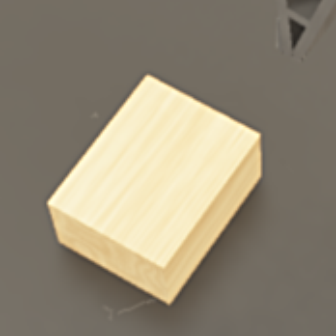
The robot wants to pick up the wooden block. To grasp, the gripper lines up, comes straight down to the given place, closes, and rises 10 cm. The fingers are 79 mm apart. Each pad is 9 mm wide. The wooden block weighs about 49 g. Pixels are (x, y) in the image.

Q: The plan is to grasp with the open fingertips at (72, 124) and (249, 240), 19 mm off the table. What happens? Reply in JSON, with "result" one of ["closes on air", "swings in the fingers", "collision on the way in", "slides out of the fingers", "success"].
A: {"result": "success"}
